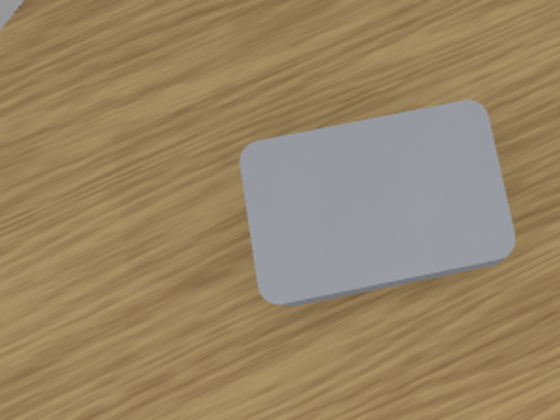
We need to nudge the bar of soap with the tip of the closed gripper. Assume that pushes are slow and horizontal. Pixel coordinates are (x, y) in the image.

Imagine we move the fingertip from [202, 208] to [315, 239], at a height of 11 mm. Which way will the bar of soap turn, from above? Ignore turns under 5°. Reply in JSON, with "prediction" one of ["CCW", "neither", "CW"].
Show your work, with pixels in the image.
In the image, it goes mostly right.
The center of mass is at [379, 204].
The push's line passes below the center of mass.
Pushing right, below the center of mass, turns it counterclockwise.
Answer: {"prediction": "CCW"}
